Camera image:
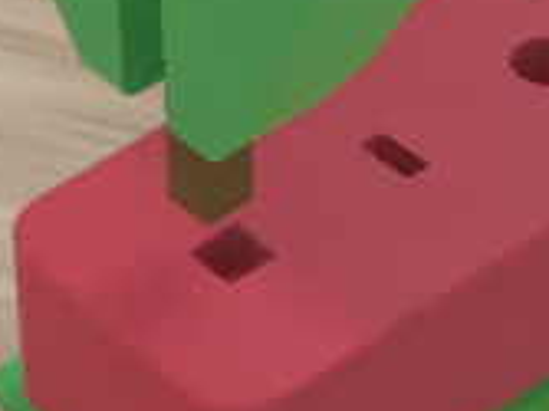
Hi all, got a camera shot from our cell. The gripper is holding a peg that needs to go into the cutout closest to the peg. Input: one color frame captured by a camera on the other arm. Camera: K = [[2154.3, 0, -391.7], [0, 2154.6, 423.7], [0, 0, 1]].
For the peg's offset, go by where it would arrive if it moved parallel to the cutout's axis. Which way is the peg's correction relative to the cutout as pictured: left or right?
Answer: Right
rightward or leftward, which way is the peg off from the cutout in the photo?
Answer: leftward
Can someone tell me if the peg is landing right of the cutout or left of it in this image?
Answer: It's landing left of it.
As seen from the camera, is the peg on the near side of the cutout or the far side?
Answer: far
